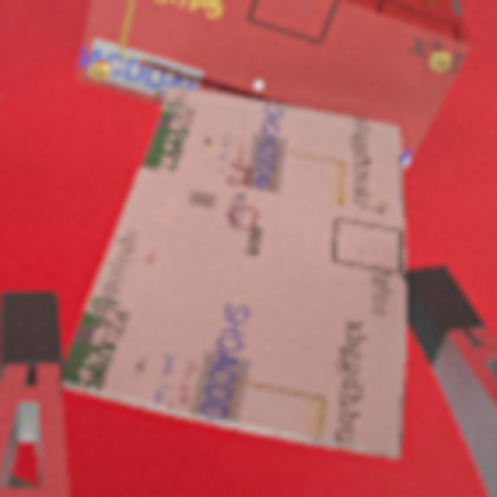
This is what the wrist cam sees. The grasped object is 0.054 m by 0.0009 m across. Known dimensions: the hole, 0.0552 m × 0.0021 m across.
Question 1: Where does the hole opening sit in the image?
(253, 98)

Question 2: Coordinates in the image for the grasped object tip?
(285, 106)

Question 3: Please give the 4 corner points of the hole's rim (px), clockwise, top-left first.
(145, 60), (361, 130), (358, 136), (143, 67)

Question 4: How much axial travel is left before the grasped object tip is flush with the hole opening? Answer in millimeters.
4.6 mm

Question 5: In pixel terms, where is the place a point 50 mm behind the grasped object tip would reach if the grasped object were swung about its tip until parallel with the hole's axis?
(259, 268)

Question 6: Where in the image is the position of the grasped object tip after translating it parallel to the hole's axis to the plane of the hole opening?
(286, 95)

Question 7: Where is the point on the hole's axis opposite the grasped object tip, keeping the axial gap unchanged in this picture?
(251, 110)

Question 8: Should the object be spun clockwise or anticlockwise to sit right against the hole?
clockwise

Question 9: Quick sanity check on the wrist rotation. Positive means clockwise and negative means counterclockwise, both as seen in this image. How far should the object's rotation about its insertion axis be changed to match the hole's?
9°

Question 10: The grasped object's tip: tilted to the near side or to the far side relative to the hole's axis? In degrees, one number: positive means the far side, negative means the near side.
3

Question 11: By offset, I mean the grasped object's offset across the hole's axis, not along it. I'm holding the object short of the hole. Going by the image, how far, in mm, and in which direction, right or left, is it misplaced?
7.6 mm, right
